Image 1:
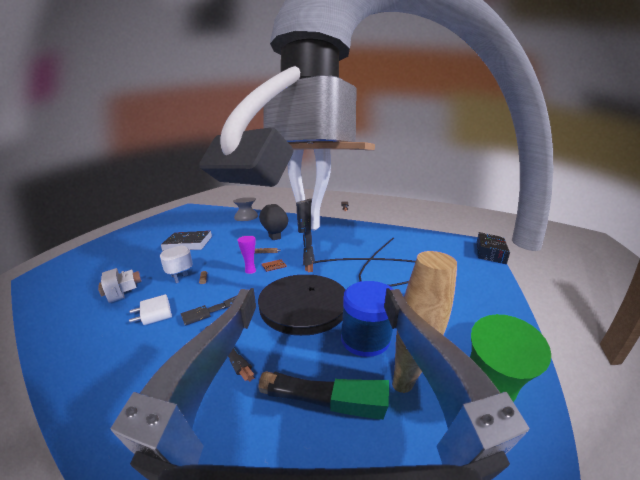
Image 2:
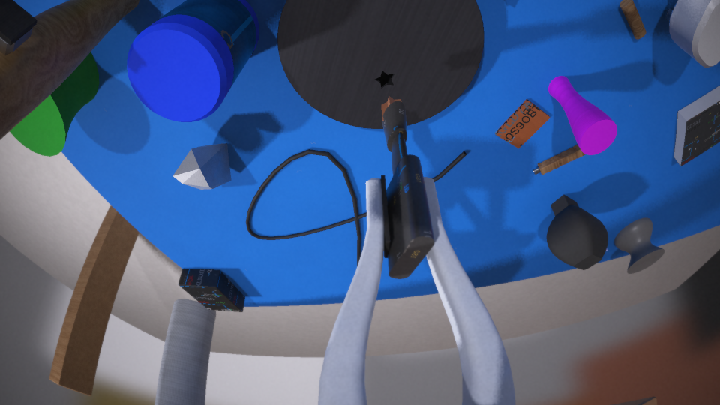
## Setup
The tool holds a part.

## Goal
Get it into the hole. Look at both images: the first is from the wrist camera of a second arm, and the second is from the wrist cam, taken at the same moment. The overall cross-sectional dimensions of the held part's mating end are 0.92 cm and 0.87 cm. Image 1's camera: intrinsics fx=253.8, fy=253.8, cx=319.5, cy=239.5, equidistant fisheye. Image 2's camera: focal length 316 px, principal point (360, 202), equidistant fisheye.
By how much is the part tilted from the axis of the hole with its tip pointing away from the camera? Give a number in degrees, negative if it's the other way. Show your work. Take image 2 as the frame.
If it were straight, the part would be seen about 33° from end-on
It's seen about 29° from end-on
Its back end leans 33 - 29 = 4° closer to the camera, so its tip points farther from the camera
Answer: 4

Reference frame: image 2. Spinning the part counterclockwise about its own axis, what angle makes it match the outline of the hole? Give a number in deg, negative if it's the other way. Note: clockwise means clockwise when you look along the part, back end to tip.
-2

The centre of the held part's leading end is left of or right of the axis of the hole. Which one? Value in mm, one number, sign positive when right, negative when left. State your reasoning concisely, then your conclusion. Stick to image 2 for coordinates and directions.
Tip at (392, 104), hole at (385, 79)
Gap along the axis ≈ 23.4 mm
Pushed straight in, it lands at (388, 79)
Its miss has a component of 2.9 px right
Scale that way ≈ 2.0 px/mm
Offset = 2.9 / 2.0 = 1.4 mm
Answer: 1.4

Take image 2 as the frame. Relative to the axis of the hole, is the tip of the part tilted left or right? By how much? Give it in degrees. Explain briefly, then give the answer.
Tip at (392, 104)
50 mm back along its center line: (402, 181)
If it were straight, that would be at (403, 188)
The difference has a component of 0.7 px left
At about 3.09 px/mm, that's 0.7 / 3.09 = 0.2 mm
Its back end leans asin(0.2 / 50) = 0° that way
Answer: 0 deg
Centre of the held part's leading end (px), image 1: (309, 270)
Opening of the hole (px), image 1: (311, 288)
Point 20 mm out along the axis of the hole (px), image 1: (310, 273)
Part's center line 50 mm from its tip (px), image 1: (307, 228)
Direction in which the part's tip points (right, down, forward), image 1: [0.03, 0.90, 0.44]
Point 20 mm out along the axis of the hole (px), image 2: (388, 100)
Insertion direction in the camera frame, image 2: [0.00, -0.77, 0.63]
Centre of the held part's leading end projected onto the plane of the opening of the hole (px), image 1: (310, 288)

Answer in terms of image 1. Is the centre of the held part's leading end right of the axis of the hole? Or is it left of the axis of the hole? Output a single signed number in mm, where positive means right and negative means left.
-1.2

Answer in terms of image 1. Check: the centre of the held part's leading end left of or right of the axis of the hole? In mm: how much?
Left, 1.2 mm
